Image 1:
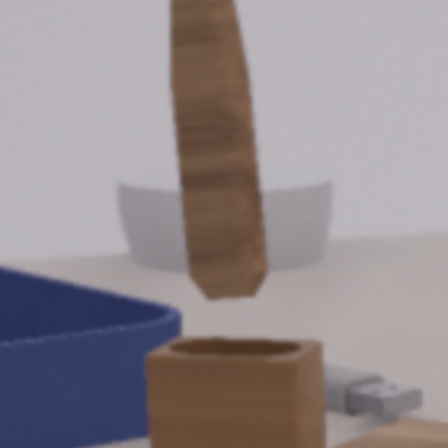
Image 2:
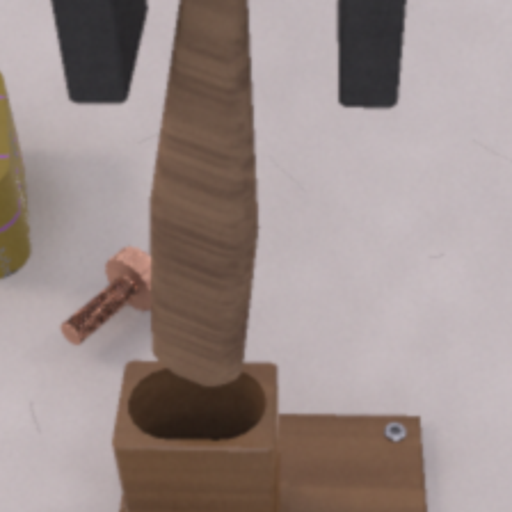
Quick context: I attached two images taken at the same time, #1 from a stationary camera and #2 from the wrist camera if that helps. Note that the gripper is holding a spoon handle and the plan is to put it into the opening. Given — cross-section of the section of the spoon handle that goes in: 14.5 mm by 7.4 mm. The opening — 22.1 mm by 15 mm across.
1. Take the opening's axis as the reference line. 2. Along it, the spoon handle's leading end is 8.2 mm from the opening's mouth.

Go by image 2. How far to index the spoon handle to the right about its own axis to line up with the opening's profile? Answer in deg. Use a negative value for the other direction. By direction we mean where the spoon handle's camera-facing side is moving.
20
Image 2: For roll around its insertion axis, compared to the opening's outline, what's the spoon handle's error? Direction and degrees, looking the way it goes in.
Clockwise 20°
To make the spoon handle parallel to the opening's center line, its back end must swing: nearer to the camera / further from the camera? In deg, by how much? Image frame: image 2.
further, 8 degrees
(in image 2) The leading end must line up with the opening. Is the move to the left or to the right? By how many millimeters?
0 mm
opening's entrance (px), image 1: [235, 347]
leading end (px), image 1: [231, 298]
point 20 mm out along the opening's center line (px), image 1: [231, 227]
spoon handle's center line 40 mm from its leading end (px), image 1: [207, 54]
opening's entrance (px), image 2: [197, 402]
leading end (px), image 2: [196, 369]
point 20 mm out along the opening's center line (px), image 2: [188, 316]
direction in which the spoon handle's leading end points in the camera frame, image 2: [-0.11, 0.57, 0.82]
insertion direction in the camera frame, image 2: [-0.01, 0.68, 0.74]
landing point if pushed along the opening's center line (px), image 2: [200, 402]
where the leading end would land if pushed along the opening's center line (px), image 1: [233, 347]
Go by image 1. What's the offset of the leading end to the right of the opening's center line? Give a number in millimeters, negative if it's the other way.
0
